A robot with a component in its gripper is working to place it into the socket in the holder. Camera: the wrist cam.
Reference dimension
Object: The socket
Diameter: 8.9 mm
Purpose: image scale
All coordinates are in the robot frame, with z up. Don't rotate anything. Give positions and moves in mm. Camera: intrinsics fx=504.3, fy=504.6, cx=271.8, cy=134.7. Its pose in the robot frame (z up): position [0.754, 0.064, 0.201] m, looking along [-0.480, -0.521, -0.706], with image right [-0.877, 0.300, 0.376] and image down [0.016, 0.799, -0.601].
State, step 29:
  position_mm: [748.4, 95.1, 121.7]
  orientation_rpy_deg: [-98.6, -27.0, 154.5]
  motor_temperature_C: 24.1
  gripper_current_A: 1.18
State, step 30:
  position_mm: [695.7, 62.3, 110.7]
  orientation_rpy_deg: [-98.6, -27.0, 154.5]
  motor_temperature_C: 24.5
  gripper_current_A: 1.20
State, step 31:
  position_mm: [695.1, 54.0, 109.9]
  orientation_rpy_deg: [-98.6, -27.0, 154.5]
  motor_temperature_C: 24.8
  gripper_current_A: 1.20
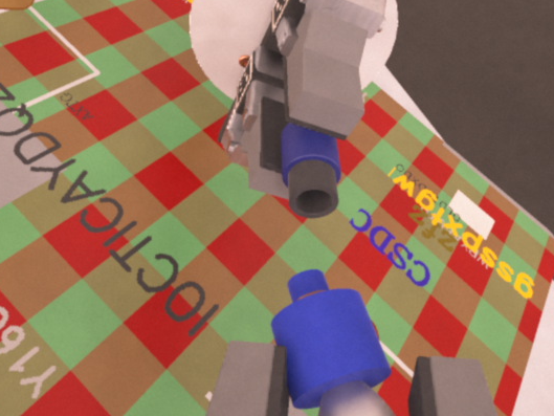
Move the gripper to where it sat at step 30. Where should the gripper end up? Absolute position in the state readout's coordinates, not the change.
[695.7, 62.3, 110.7]
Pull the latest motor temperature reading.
24.8 C
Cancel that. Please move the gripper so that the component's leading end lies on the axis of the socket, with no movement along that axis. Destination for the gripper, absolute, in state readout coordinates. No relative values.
[693.3, 54.2, 113.5]
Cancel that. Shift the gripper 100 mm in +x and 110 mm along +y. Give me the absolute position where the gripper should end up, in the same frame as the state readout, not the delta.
[795.1, 164.0, 109.9]
